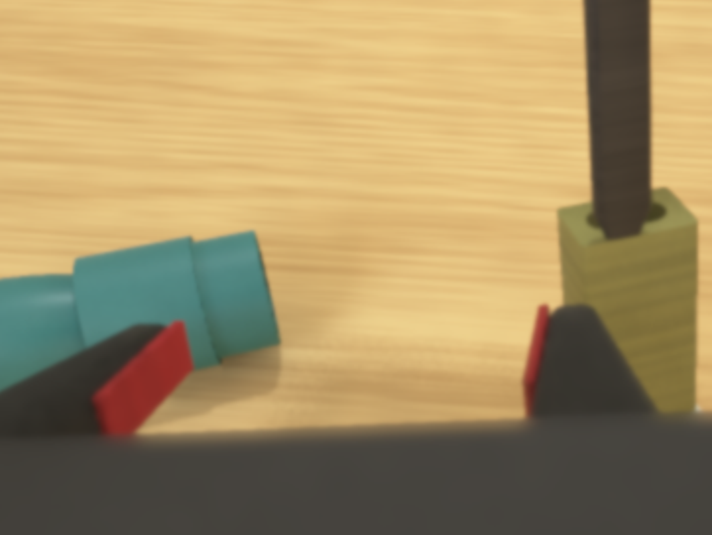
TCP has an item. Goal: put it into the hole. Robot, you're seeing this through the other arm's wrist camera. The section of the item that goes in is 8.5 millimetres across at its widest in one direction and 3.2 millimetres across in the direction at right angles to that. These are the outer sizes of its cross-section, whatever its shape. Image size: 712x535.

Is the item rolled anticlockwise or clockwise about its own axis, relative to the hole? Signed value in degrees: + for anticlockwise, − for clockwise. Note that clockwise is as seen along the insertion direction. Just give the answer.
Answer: 0
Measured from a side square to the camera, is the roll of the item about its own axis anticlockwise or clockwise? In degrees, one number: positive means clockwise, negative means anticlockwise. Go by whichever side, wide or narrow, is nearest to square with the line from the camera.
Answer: -20
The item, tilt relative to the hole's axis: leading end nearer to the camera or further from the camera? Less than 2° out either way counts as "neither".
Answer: neither
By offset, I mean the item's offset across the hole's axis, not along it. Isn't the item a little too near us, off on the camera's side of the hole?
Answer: Yes
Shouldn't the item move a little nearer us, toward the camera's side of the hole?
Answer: No
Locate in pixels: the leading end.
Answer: [623, 234]
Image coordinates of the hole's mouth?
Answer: [626, 215]
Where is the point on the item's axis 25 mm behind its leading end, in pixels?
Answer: [618, 59]
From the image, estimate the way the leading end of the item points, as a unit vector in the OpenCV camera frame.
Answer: [0.03, 0.84, 0.54]
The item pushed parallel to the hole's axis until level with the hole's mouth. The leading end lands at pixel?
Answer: [623, 235]
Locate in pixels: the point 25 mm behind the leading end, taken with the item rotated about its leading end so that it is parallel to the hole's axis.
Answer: [617, 58]
